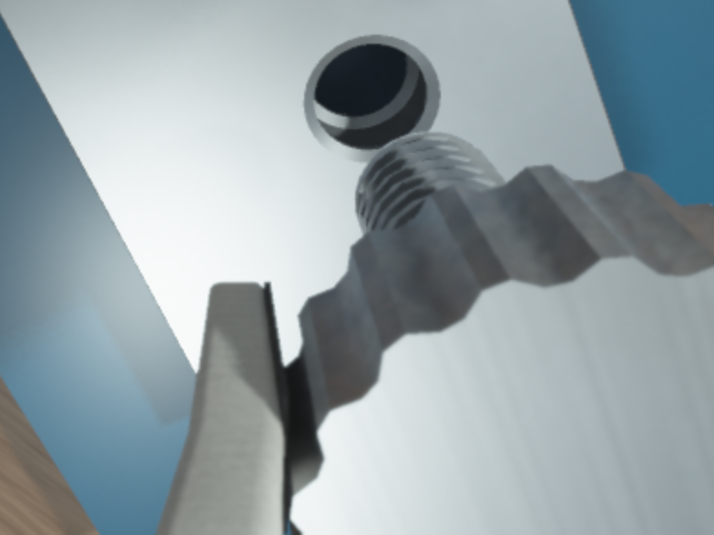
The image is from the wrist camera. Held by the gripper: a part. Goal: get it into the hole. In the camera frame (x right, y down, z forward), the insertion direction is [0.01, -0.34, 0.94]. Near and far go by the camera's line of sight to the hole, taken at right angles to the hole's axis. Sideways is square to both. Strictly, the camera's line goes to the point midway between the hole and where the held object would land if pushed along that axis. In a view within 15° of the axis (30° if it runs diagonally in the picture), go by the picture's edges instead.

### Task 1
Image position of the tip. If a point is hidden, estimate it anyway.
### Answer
(423, 194)
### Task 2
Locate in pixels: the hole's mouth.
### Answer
(371, 100)
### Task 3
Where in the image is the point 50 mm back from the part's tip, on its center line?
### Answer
(554, 442)
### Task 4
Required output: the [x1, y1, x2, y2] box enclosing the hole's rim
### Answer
[314, 45, 429, 152]
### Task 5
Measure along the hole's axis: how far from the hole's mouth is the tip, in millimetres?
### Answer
40.8 mm
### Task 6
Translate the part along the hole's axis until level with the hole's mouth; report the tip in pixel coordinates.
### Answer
(371, 95)
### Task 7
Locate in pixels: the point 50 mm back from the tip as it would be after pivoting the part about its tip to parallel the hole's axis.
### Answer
(554, 442)
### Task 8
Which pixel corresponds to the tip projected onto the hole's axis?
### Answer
(423, 200)
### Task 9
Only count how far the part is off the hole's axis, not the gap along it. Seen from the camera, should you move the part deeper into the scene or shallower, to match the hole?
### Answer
Deeper
